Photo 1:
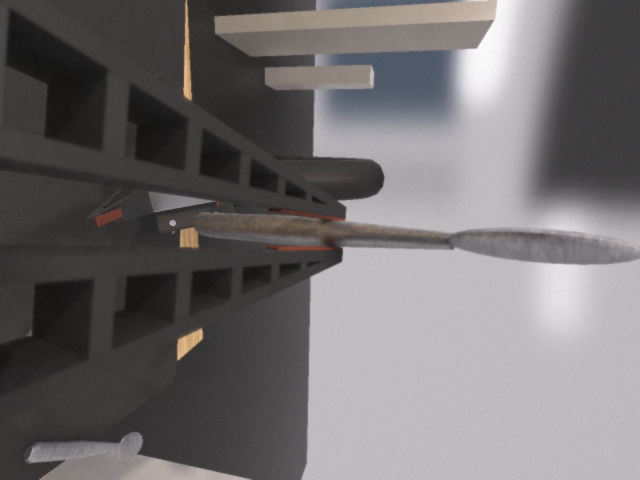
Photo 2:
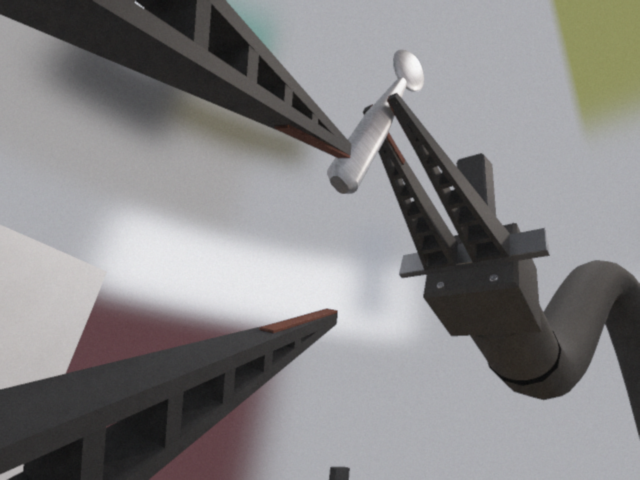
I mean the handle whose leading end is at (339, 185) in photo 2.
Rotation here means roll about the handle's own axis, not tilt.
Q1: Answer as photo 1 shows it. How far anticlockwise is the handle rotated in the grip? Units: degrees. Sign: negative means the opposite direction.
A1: -12
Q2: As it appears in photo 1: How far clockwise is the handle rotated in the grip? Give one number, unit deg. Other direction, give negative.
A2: +12
